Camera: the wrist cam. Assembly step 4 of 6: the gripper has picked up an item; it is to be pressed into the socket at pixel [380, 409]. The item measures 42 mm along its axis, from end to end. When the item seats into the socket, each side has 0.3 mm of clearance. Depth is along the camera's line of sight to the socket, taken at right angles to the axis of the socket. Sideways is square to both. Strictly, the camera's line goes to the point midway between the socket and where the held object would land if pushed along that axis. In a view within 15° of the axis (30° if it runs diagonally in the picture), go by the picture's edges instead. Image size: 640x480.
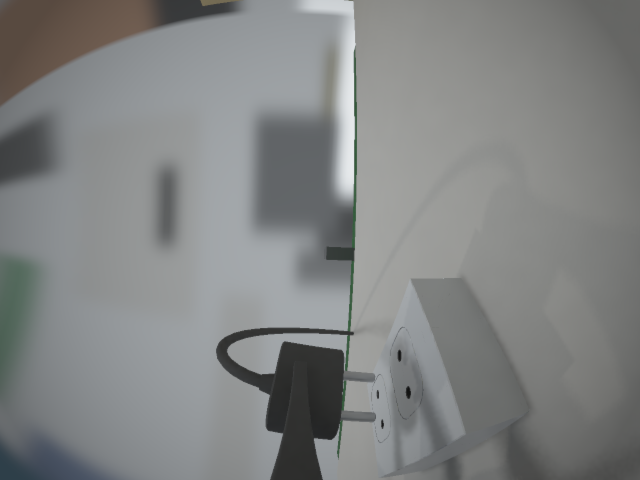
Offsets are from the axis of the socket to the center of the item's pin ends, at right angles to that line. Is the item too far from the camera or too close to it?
Too close to the camera, by 36.5 mm.
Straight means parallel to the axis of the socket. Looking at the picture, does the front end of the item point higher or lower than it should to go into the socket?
lower
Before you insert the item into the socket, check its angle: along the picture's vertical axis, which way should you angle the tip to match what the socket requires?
Up
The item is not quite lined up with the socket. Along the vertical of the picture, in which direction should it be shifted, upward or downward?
Downward
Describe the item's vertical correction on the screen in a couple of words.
Move it down
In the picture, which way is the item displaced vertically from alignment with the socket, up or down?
Up
